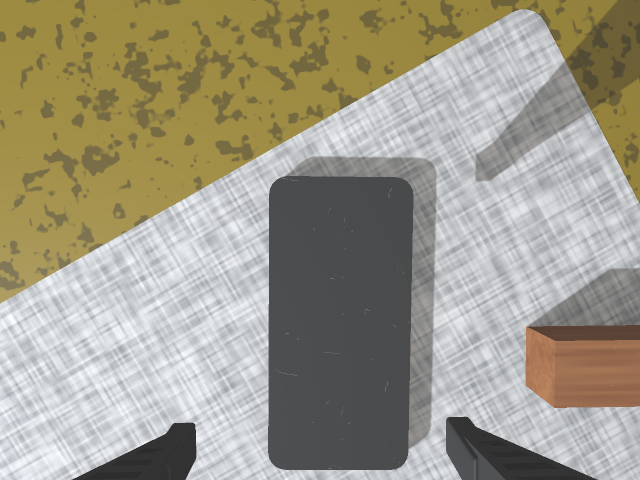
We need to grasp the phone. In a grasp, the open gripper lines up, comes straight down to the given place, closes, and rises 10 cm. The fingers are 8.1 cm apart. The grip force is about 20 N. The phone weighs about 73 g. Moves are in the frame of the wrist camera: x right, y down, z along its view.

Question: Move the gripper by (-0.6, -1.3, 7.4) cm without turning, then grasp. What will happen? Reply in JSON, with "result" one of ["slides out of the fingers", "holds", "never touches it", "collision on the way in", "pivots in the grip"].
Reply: {"result": "collision on the way in"}

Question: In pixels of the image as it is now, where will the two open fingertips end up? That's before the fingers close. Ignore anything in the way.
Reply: (229, 342) and (389, 339)

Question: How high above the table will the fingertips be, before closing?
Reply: 0.5 cm
